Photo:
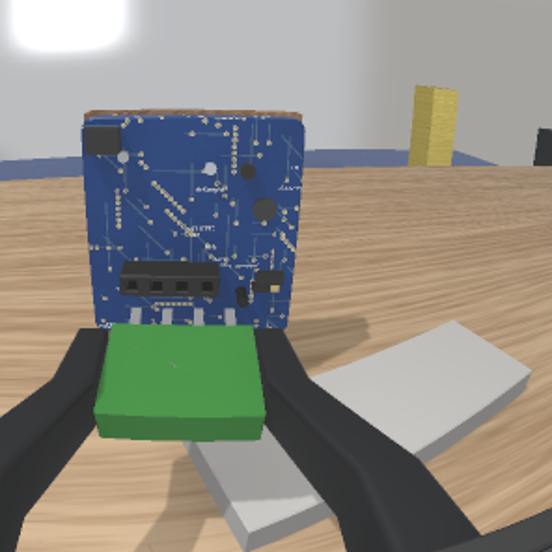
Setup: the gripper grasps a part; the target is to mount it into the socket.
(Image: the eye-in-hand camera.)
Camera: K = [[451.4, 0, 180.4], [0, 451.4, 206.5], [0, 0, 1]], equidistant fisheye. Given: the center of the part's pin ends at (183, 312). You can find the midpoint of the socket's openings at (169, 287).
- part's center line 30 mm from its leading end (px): (180, 401)
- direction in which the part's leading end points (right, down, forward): [0.02, -0.44, 0.90]
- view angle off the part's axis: 39 deg
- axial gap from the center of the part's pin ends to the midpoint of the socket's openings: 2.4 cm
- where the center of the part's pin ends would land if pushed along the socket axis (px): (184, 270)

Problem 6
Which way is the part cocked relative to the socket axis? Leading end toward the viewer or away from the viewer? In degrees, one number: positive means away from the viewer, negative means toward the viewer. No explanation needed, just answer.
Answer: -8

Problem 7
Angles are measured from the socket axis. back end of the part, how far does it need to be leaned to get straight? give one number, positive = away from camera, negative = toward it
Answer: -8°

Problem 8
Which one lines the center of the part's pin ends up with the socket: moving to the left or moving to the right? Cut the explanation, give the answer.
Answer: left

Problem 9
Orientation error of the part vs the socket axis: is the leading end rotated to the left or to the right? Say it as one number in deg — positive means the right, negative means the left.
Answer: -1

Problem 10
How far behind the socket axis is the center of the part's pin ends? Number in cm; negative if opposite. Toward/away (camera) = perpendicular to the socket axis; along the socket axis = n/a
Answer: -0.6

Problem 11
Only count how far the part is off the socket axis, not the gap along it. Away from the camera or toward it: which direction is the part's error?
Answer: Toward the camera.
